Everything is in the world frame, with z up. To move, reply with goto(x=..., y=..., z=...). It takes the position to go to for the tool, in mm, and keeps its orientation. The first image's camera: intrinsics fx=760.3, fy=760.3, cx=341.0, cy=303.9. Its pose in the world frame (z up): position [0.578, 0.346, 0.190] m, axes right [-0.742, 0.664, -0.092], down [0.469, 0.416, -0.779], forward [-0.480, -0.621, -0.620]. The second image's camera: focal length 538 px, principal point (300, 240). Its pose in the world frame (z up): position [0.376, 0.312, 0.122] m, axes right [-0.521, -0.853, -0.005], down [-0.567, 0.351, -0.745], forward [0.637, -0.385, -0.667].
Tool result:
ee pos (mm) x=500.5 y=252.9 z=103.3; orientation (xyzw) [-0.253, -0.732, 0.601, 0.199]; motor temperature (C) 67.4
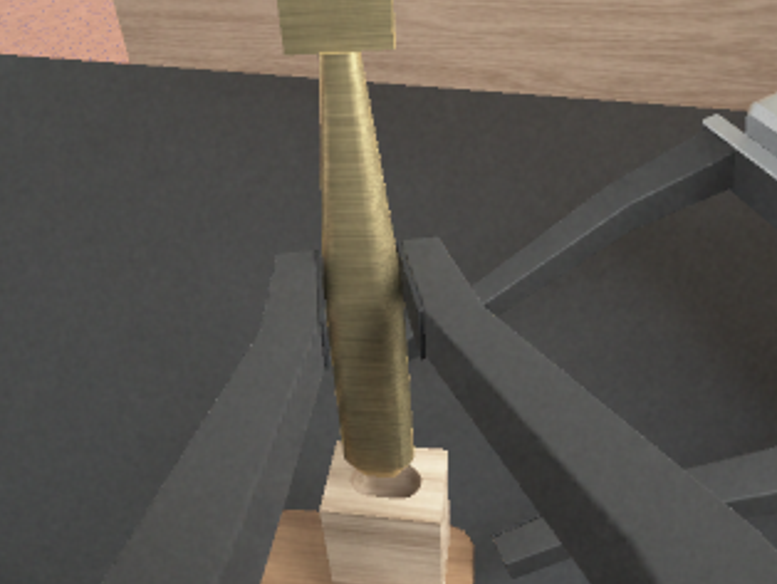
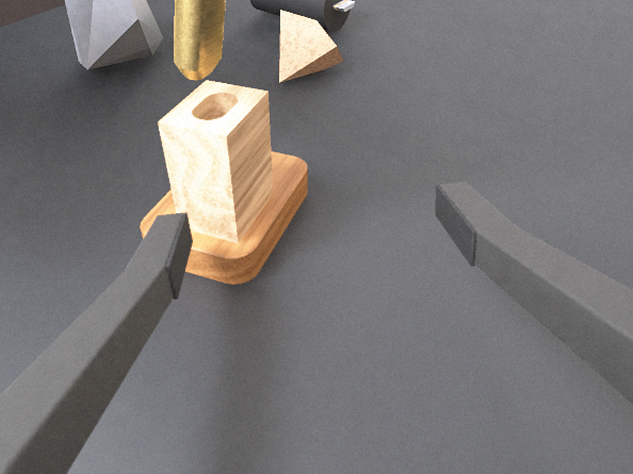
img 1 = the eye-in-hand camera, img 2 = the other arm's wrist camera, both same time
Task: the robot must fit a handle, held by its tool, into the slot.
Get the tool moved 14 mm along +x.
goto(x=514.5, y=252.9, z=103.3)
